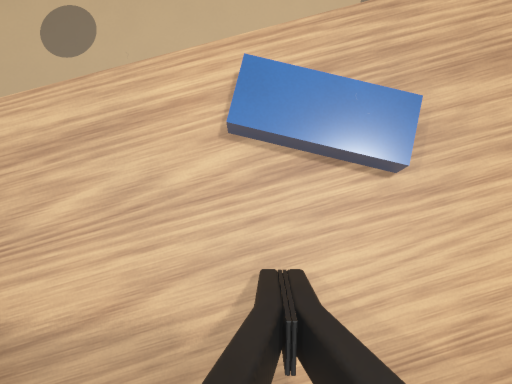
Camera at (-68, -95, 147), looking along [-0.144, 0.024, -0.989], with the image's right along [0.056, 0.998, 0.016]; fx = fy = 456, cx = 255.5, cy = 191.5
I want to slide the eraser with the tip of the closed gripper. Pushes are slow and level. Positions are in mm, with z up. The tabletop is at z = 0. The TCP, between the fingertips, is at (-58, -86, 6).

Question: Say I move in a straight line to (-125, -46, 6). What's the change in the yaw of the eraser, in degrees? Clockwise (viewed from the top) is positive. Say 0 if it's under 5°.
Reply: -54
